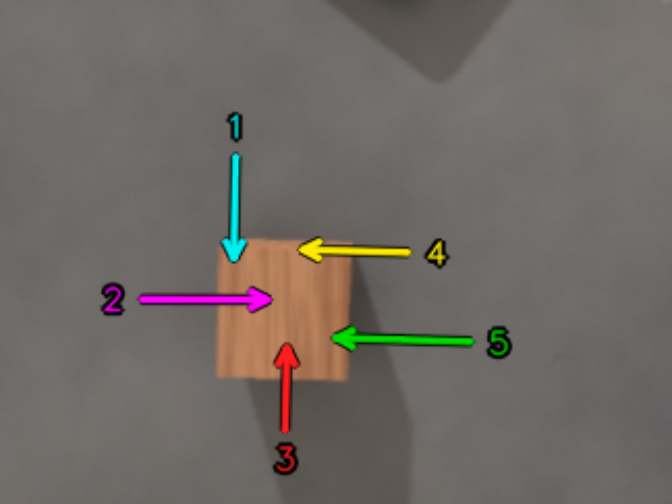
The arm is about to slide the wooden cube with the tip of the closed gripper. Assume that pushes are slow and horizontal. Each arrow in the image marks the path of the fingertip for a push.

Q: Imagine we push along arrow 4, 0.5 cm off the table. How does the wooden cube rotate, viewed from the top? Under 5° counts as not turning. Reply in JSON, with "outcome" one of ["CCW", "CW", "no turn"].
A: {"outcome": "CCW"}
